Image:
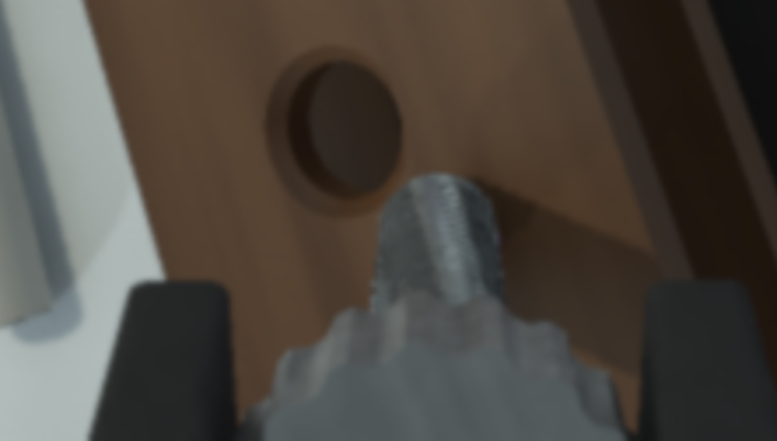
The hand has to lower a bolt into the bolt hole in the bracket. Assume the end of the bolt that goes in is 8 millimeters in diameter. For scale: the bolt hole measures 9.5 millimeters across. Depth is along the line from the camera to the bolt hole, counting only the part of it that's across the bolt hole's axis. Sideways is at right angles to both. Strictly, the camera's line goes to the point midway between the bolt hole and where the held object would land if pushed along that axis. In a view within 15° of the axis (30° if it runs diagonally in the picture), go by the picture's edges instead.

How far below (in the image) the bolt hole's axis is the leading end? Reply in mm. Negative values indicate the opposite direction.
8.2
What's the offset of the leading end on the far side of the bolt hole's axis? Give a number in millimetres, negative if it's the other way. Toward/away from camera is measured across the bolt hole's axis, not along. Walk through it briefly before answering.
Leading end at (438, 231), bolt hole at (335, 132)
Gap along the axis ≈ 1.9 mm
Pushed straight in, it lands at (452, 226)
Its miss has a component of 84.8 px closer to the camera
Scale that way ≈ 12.58 px/mm
Offset = 84.8 / 12.58 = 6.7 mm
=> -6.7
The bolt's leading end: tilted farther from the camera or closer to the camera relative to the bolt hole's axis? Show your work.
Leading end at (438, 231)
30 mm back along its center line: (438, 387)
If it were straight, that would be at (161, 337)
The difference has a component of 207.1 px closer to the camera
At about 15.53 px/mm, that's 207.1 / 15.53 = 13.3 mm
Its back end leans asin(13.3 / 30) = 26° that way, so its leading end points farther from the camera
=> Farther
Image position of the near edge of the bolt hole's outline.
(391, 112)
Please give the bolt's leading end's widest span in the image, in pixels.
117 px
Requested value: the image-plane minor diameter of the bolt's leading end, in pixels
116 px
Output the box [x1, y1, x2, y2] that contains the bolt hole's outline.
[278, 62, 394, 202]
